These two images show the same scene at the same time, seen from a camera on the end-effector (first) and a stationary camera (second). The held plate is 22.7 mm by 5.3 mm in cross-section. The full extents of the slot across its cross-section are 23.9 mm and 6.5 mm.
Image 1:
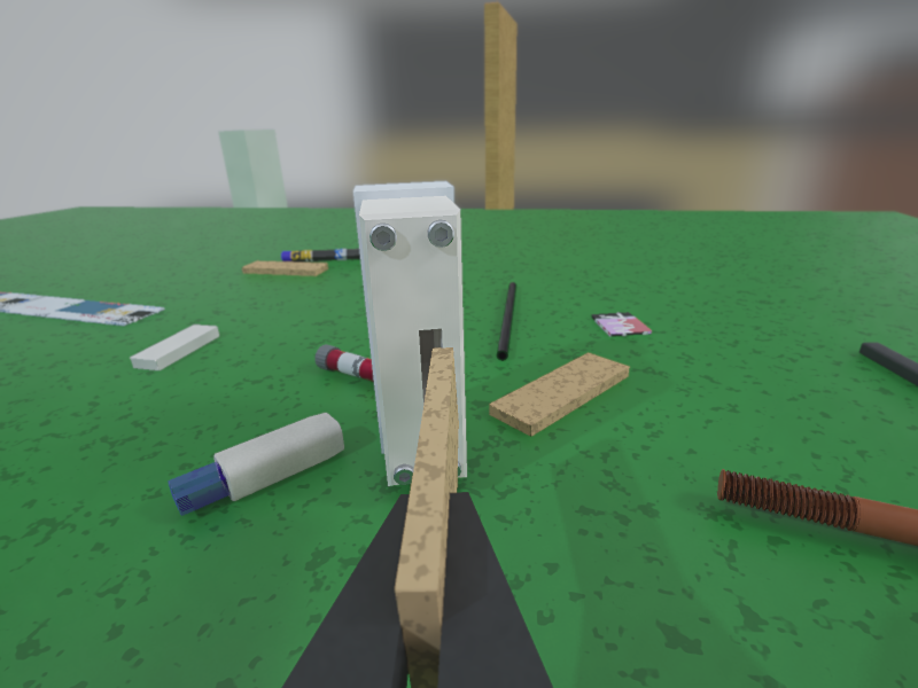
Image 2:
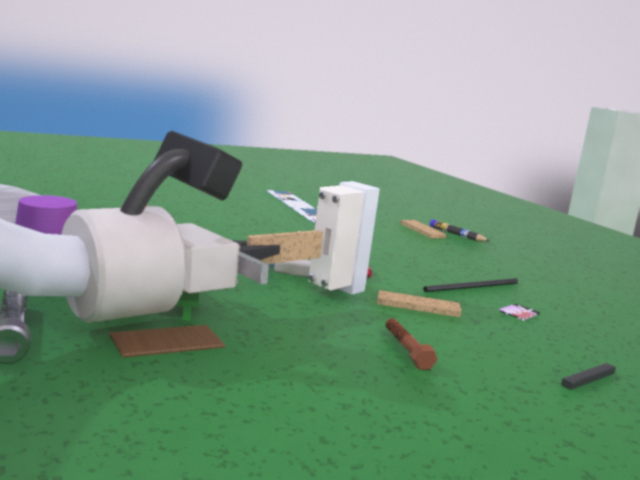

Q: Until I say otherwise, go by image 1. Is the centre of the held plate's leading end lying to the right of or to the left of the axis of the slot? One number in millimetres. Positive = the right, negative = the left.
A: +2.5
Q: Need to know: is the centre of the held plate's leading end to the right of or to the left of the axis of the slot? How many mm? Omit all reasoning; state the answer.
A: 2.5 mm right
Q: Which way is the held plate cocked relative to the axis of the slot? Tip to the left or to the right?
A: right
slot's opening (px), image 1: [432, 368]
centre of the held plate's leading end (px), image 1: [446, 386]
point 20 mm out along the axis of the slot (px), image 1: [440, 402]
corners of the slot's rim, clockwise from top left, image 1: [418, 330], [441, 328], [445, 403], [423, 405]
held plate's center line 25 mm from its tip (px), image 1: [441, 441]
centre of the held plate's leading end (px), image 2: [320, 244]
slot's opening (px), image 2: [326, 241]
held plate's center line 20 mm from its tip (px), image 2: [301, 245]
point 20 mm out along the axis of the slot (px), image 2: [311, 244]
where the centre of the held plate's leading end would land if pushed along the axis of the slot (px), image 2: [329, 242]
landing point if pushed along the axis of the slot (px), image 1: [441, 367]
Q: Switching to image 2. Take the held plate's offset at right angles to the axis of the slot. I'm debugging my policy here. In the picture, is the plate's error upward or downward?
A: Downward
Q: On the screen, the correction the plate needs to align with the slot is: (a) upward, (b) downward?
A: (a) upward
